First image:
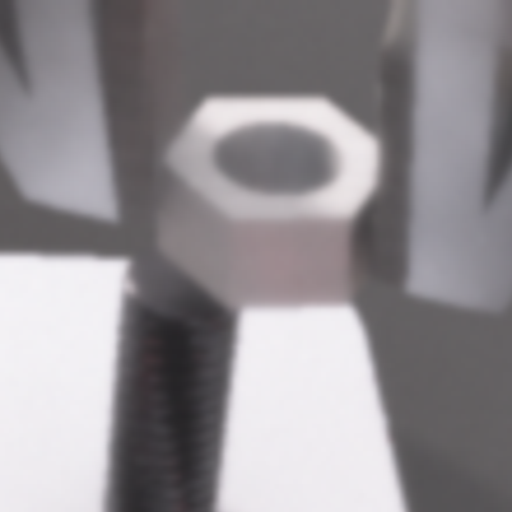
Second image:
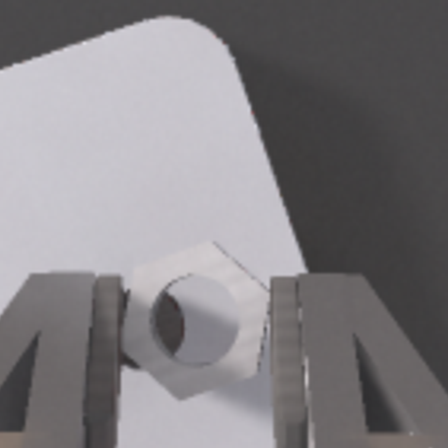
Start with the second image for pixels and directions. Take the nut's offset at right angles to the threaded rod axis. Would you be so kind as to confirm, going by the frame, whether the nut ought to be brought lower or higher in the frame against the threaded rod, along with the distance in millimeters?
Lower, 0.7 mm
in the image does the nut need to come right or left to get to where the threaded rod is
left
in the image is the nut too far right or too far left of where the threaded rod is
too far right
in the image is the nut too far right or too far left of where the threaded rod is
too far right
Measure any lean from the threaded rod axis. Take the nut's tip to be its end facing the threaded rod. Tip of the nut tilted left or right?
Right
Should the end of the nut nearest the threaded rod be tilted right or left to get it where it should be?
left
